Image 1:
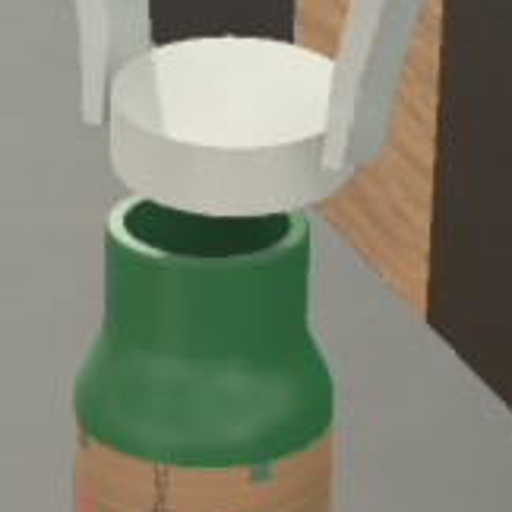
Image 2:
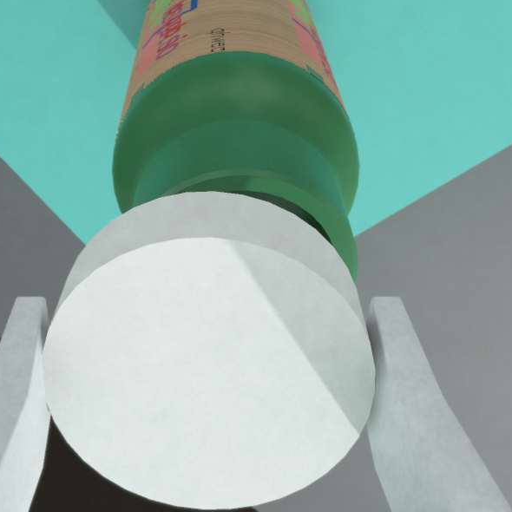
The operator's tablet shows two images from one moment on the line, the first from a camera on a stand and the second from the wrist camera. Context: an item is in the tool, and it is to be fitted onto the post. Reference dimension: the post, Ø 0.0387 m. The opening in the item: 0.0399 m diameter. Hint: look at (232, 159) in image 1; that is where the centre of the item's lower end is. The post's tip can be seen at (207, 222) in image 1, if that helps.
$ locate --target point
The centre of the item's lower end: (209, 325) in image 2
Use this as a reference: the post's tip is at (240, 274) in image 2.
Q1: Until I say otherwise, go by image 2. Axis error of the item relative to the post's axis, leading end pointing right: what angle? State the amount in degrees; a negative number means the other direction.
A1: 2

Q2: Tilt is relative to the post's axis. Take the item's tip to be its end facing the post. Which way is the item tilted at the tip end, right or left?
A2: Right

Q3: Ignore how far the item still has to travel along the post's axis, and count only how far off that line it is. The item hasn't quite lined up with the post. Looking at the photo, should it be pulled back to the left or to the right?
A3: It should be pulled back to the right.

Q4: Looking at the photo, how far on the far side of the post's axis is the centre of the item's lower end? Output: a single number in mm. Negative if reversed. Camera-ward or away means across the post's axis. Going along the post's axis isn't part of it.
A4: -0.4

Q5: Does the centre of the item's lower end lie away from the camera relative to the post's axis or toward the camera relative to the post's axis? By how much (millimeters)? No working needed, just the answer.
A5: toward, 0.4 mm

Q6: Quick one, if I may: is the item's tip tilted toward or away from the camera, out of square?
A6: Away

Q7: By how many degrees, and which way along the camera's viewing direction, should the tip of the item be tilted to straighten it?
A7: 4° toward the camera
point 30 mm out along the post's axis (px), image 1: (210, 70)
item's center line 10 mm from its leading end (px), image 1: (233, 110)
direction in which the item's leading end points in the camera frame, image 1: [-0.03, 0.82, 0.57]
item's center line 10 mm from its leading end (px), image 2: (207, 366)
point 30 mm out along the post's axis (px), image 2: (247, 405)
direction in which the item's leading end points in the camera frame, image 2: [0.06, -0.41, 0.91]
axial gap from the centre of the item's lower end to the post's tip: 13.7 mm
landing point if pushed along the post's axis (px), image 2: (209, 273)
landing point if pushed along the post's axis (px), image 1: (231, 228)

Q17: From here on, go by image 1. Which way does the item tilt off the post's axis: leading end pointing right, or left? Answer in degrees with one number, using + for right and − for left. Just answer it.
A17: 0
